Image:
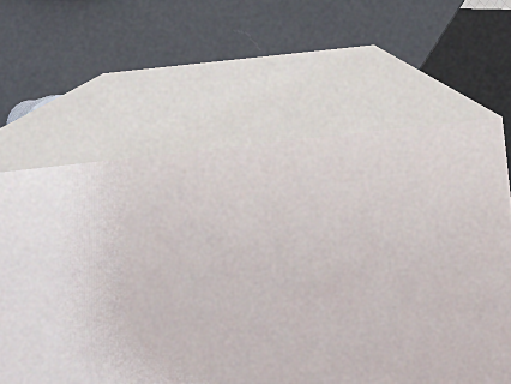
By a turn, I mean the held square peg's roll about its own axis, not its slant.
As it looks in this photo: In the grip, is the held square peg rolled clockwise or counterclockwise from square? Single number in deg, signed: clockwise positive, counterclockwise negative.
-5
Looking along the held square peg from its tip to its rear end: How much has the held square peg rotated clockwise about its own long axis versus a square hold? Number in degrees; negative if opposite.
+5
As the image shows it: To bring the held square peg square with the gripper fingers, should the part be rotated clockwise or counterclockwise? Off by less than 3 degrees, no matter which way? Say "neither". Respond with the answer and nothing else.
Clockwise
